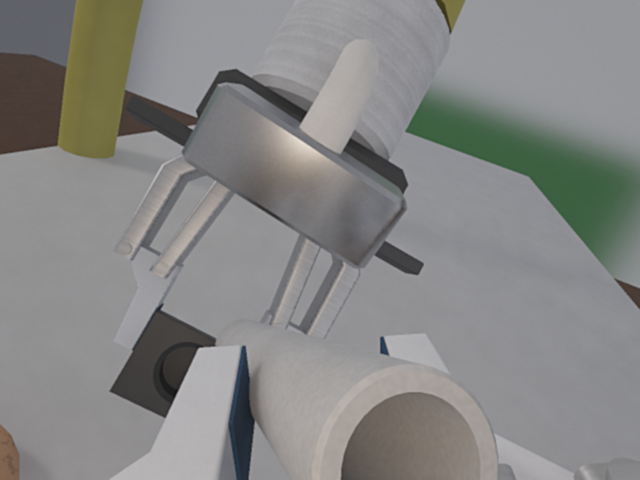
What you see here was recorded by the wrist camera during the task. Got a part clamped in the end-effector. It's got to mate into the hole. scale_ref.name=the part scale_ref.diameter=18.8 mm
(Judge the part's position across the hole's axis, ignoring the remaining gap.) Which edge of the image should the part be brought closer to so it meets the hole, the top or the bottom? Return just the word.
bottom

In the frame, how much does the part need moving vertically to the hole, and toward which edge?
10.8 mm, toward the bottom edge

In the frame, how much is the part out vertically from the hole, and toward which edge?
10.8 mm, toward the top edge

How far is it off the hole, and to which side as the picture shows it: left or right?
19.7 mm to the right

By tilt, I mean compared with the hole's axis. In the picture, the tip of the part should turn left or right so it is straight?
right

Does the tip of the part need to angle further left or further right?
Further right

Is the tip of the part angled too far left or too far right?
Too far left
